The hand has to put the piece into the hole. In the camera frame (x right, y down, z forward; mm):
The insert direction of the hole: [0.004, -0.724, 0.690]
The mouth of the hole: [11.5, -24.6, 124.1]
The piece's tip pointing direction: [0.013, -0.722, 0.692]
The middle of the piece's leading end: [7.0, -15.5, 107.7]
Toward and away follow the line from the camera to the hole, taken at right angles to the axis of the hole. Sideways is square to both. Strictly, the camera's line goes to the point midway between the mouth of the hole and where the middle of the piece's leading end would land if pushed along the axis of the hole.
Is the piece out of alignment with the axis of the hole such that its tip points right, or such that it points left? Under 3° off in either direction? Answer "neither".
neither
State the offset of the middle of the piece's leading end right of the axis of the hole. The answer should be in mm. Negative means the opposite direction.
-3.7
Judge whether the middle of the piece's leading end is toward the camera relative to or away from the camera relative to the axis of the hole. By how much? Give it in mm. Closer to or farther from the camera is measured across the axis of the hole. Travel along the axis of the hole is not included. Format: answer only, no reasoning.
Toward, 6.0 mm
